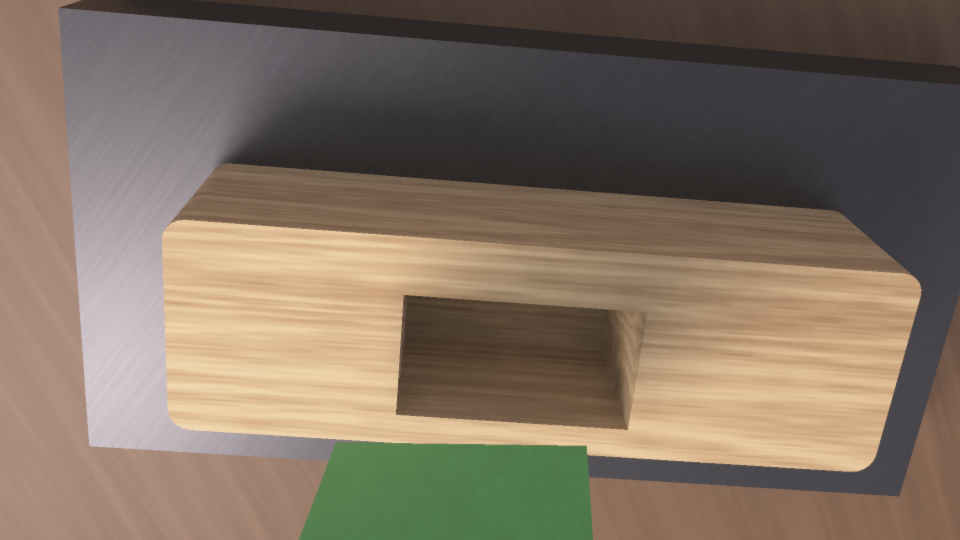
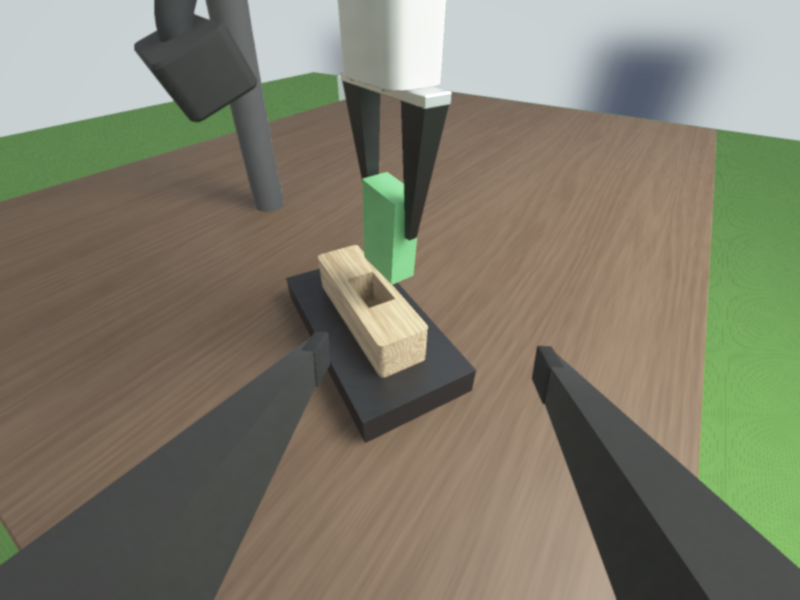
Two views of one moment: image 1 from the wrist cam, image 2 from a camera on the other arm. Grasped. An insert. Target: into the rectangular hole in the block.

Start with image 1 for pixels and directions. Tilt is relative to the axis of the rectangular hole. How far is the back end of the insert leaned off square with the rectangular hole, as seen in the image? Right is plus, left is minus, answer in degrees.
-5.1°
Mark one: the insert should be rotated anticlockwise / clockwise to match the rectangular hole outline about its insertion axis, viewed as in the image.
clockwise
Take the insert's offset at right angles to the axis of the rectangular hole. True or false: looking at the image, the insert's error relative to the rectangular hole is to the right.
False
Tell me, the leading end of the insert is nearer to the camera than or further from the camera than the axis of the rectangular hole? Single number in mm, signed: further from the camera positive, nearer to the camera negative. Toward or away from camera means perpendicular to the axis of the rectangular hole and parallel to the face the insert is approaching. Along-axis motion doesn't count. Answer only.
+10.4
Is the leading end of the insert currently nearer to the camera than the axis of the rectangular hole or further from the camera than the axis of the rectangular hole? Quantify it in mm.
further, 10.4 mm
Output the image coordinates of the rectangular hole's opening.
(519, 364)
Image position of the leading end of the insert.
(462, 498)
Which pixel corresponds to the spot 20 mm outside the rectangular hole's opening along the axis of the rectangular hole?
(526, 420)
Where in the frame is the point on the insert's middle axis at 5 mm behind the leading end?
(459, 516)
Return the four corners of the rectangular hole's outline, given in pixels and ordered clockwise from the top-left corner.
(403, 294), (647, 312), (627, 429), (395, 414)
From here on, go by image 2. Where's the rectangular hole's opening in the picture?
(370, 288)
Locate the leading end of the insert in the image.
(387, 265)
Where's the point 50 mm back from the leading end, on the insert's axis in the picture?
(390, 212)
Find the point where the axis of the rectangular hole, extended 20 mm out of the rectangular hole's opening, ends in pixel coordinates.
(369, 269)
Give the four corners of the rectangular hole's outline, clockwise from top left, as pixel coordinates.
(347, 279), (372, 271), (395, 298), (368, 308)
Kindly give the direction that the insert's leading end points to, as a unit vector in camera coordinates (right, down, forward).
[-0.05, 0.71, 0.70]
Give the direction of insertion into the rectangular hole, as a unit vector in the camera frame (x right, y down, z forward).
[0.00, 0.77, 0.64]
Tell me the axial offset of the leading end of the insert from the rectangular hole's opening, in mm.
26.2 mm
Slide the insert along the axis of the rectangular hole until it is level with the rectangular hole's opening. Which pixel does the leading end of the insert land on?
(388, 290)
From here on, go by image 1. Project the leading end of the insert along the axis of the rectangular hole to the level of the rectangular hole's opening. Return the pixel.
(461, 416)
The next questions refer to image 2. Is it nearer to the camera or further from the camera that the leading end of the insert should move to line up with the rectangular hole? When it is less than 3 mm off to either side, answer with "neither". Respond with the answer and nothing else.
further
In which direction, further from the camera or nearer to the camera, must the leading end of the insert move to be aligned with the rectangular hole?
further
